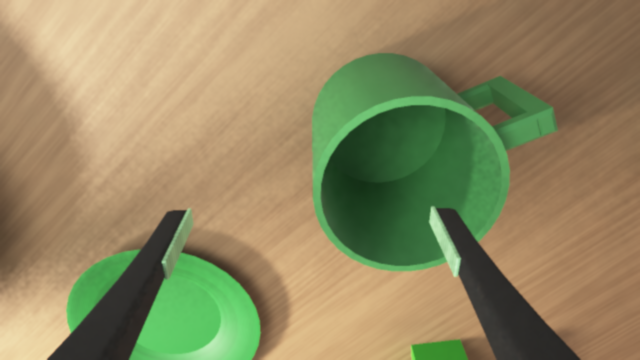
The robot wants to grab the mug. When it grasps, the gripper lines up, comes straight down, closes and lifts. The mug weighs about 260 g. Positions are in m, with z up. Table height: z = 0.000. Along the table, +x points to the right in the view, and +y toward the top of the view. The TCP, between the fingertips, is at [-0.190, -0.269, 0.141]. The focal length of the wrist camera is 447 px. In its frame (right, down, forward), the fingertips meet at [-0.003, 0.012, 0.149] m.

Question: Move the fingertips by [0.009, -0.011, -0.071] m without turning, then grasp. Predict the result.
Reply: It's held firmly, and lifts cleanly.

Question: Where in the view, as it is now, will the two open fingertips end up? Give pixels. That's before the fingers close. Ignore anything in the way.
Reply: [249, 161] and [411, 160]

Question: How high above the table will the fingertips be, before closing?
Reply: 0.070 m
